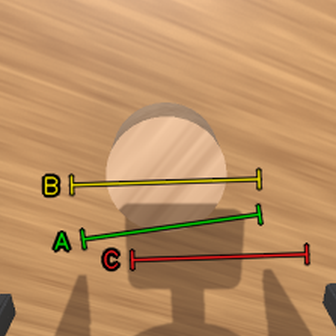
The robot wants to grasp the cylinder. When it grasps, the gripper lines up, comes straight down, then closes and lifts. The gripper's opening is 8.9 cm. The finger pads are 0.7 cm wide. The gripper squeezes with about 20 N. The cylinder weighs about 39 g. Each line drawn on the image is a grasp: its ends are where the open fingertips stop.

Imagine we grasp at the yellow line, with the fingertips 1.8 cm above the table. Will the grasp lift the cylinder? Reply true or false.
true
